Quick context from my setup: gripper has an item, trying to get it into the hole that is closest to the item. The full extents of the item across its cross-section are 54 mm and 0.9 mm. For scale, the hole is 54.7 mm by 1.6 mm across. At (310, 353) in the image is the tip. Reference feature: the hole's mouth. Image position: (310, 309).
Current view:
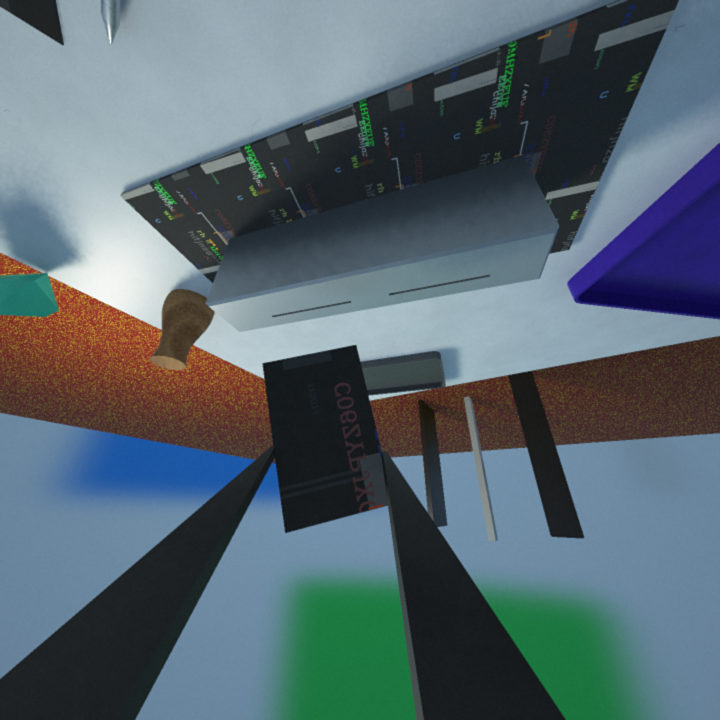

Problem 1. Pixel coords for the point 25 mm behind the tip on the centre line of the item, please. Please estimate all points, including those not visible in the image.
(318, 396)
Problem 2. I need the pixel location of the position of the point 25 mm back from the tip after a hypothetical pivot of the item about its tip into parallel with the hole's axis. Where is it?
(305, 394)
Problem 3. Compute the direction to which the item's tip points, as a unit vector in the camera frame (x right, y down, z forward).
[-0.22, -0.94, 0.27]
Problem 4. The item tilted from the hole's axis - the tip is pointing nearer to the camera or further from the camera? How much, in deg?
9 degrees nearer
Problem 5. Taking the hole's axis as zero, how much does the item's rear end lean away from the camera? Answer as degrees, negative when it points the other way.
+9
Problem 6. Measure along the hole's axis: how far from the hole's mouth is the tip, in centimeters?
3.30 cm
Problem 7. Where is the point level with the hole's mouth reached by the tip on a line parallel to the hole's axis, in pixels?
(315, 308)
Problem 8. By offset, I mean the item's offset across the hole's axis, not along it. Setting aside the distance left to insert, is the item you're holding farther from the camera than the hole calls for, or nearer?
Nearer
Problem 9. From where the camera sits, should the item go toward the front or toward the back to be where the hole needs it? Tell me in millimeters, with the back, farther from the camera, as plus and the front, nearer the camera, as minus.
+2.0 mm
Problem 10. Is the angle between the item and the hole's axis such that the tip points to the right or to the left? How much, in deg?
16 degrees left
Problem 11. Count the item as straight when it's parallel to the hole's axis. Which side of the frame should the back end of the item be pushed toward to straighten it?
Left
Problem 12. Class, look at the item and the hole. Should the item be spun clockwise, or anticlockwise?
anticlockwise
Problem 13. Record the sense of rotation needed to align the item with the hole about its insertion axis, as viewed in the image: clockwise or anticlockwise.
anticlockwise
